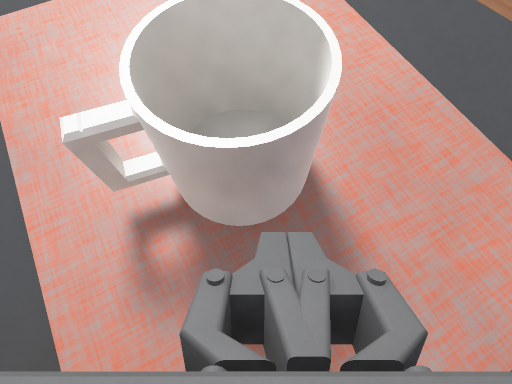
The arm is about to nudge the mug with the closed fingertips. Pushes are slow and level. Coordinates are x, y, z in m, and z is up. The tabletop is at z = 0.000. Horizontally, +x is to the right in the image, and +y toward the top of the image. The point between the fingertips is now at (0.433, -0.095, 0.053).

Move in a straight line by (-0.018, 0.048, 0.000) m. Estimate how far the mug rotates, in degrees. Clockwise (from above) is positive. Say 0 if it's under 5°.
0

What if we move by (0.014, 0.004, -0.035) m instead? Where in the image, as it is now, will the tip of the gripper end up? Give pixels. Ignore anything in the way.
(309, 263)

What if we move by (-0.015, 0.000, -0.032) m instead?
(243, 270)

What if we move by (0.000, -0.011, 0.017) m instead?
(292, 283)
